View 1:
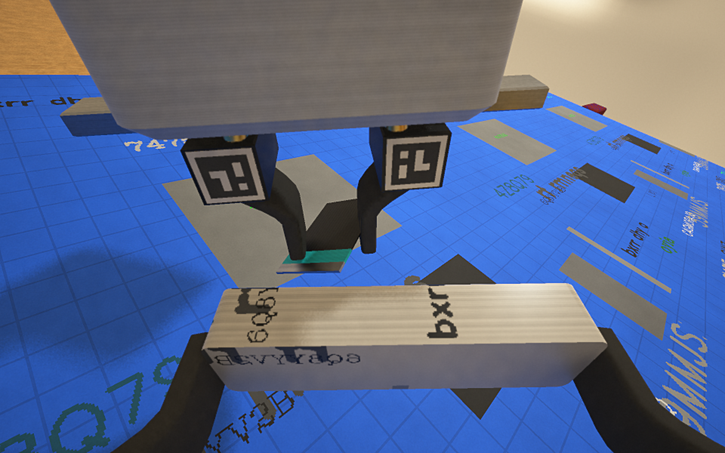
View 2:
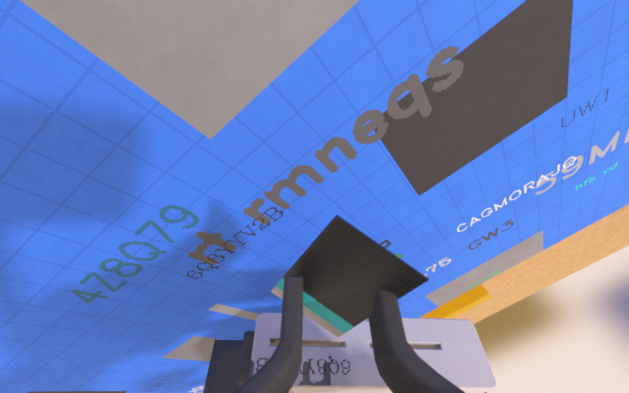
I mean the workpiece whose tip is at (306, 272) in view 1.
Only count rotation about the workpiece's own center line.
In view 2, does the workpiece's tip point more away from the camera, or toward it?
Away
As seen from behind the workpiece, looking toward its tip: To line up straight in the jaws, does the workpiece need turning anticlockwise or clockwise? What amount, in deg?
Anticlockwise, 23.0°
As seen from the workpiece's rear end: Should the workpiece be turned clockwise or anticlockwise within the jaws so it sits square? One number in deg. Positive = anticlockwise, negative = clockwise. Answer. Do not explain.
23.0
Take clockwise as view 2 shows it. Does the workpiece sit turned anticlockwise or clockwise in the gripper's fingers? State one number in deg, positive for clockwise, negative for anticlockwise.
23.0
